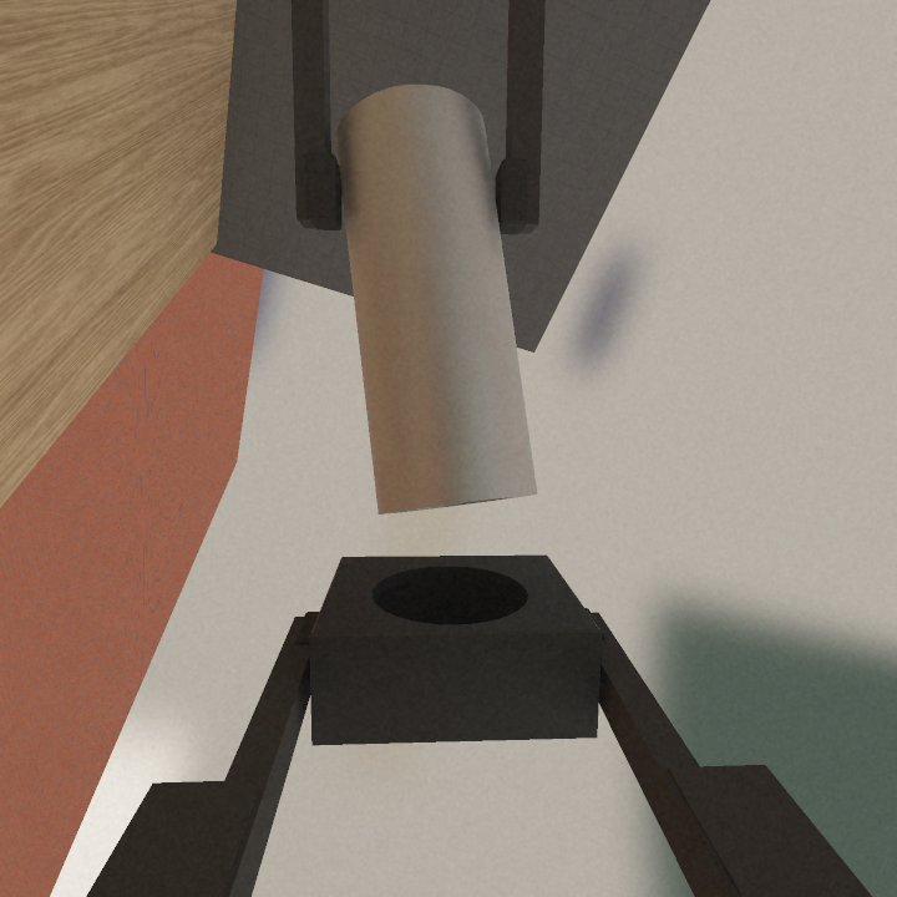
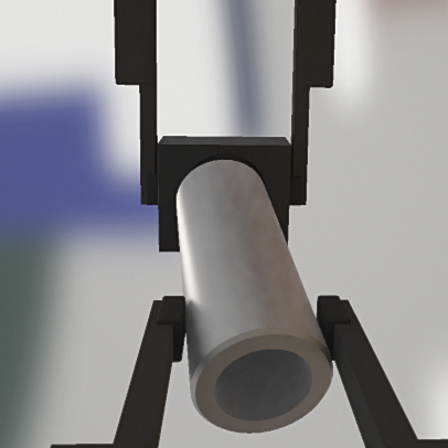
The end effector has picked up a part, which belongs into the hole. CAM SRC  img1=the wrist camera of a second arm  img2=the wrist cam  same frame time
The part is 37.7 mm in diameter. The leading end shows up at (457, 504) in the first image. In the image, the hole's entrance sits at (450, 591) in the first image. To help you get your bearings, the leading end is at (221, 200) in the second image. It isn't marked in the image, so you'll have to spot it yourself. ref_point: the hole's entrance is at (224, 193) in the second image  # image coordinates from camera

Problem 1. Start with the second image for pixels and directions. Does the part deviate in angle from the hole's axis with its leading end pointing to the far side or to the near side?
Near side
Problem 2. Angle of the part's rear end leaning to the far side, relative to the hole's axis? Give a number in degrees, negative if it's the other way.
14
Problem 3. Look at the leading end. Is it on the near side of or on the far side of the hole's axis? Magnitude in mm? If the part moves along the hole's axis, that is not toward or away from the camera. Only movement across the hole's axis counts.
3.7 mm to the near side
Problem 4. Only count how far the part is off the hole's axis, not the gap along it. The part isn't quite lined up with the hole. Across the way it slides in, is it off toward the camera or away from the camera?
toward
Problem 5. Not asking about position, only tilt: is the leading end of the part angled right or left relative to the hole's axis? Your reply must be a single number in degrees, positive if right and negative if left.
-7
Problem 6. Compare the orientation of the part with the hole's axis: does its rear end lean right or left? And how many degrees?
7 deg right
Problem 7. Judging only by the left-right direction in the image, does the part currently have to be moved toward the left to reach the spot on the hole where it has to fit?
No
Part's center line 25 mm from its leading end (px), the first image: (444, 401)
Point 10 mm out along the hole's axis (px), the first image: (450, 552)
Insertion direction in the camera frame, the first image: [-0.01, 0.99, 0.13]
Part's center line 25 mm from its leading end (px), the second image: (229, 233)
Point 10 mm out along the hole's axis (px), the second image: (224, 199)
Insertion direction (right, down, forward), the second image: [-0.04, -0.19, 0.98]
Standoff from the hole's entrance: 22.9 mm
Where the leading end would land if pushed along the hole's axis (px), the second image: (221, 186)
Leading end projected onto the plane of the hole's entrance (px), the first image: (456, 597)
